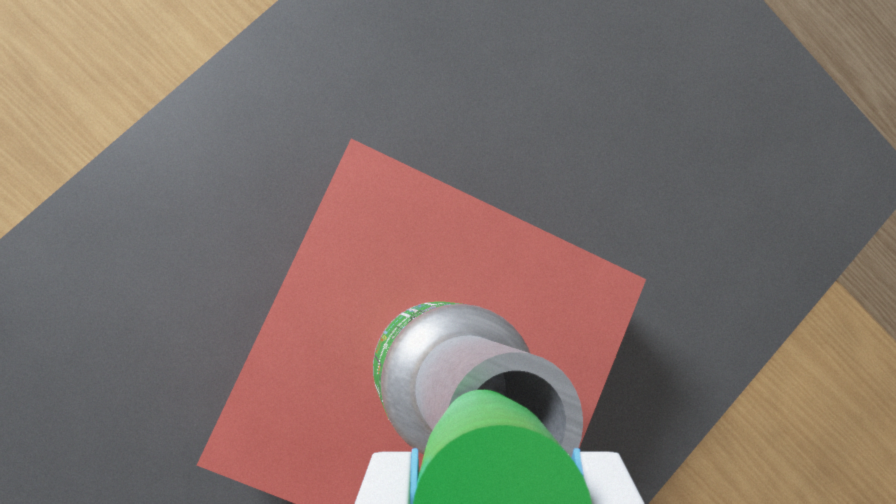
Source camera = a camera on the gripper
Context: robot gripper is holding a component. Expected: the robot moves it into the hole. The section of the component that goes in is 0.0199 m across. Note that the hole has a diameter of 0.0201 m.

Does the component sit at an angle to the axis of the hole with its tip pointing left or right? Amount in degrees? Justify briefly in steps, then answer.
Tip at [482, 430]
30 mm back along its center line: [493, 480]
If it were straight, that would be at [531, 477]
The difference has a component of 37.0 px left
At about 7.02 px/mm, that's 37.0 / 7.02 = 5.3 mm
Its back end leans asin(5.3 / 30) = 10° that way, so its tip points right
Final answer: right, 10 degrees
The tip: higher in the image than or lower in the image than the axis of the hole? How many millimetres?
lower, 0.5 mm
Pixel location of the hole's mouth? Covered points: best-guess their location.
[515, 423]
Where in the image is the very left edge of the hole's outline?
[464, 425]
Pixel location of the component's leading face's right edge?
[522, 430]
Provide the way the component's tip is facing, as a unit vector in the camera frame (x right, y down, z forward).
[0.00, 0.05, 1.00]
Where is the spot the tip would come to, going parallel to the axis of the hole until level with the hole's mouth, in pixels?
[479, 428]
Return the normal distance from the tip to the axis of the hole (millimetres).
7.1 mm
